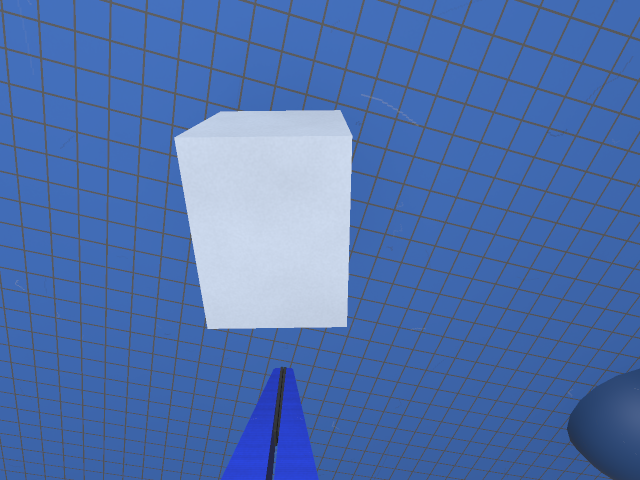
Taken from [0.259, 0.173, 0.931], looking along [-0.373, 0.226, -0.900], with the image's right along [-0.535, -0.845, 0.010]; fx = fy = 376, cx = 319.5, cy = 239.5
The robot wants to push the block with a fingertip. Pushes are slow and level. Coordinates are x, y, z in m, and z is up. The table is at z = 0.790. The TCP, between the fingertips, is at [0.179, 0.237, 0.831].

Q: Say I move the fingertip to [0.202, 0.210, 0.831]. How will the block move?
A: It slides, and turns counterclockwise by about 10° (seen from above).

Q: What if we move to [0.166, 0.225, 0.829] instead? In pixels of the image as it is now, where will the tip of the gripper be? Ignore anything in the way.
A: [332, 379]
